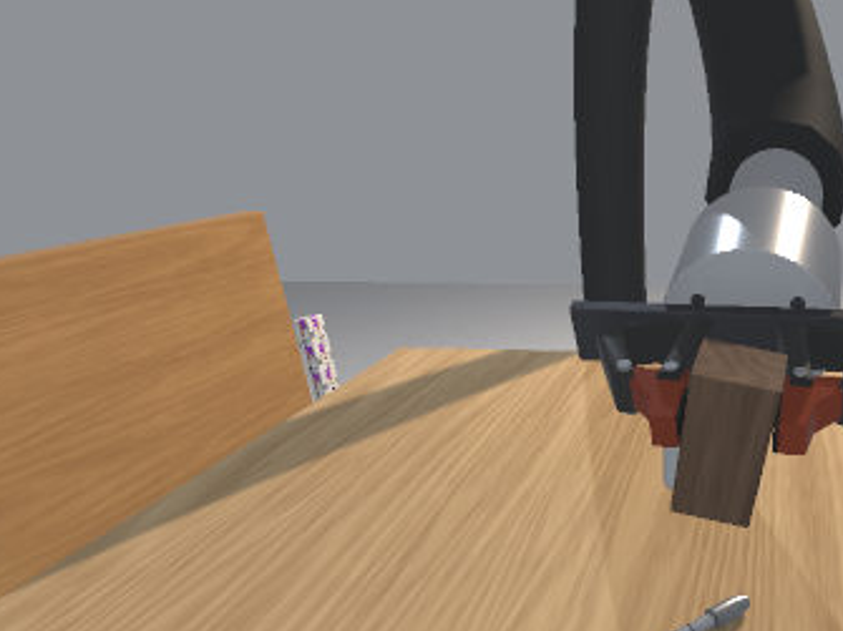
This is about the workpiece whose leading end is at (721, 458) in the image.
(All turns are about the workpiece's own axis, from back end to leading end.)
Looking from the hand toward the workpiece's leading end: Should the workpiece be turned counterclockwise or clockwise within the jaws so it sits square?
clockwise
